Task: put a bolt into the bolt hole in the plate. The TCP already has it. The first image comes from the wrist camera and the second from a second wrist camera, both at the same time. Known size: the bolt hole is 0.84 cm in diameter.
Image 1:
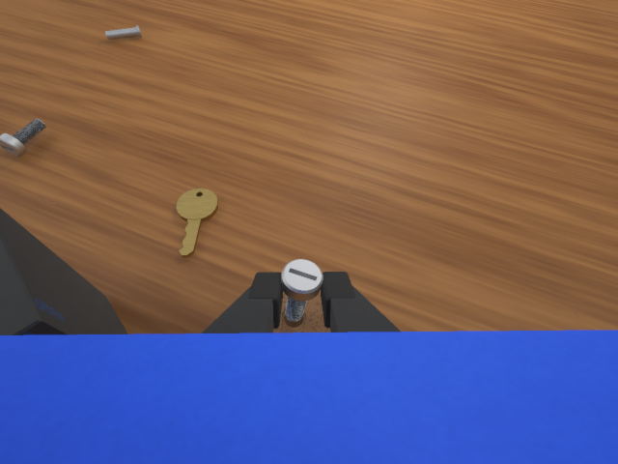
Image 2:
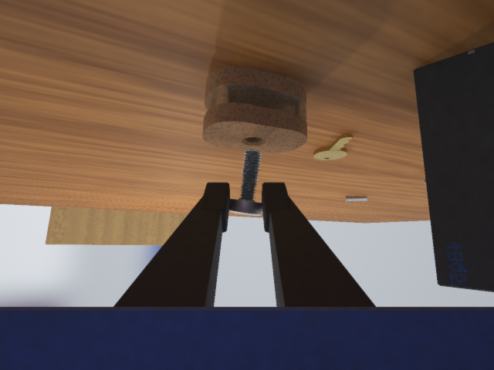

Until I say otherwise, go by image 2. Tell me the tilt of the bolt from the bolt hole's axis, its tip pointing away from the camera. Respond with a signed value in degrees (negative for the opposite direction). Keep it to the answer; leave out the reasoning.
-9

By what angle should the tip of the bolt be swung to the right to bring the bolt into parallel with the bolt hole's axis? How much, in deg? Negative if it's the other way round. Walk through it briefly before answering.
Tip at (253, 151)
20 mm back along its center line: (247, 194)
If it were straight, that would be at (252, 194)
The difference has a component of 5.1 px to the left
At about 2.25 px/mm, that's 5.1 / 2.25 = 2.3 mm
Its tail end leans asin(2.3 / 20) = 7° that way, so its tip points to the right
Answer: -7

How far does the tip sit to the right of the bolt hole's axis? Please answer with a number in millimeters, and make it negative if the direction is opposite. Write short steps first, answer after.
Tip at (253, 151), bolt hole at (253, 141)
Gap along the axis ≈ 4.7 mm
Pushed straight in, it lands at (253, 141)
Its miss has a component of 0.2 px to the right
Scale that way ≈ 2.19 px/mm
Offset = 0.2 / 2.19 = 0.1 mm
Answer: 0.1

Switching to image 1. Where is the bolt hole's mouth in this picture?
(294, 317)

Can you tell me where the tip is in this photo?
(293, 313)

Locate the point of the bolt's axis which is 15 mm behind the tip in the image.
(298, 294)

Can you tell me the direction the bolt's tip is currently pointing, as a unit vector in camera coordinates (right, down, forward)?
[-0.15, 0.68, 0.72]

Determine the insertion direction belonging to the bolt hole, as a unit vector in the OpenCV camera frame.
[-0.04, 0.57, 0.82]

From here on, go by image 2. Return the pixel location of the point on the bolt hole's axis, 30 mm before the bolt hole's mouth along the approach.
(252, 207)

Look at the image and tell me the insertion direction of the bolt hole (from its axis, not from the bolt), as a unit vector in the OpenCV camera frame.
[0.02, -0.98, 0.19]

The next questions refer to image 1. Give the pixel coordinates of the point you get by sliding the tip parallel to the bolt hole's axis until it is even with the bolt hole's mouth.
(293, 317)
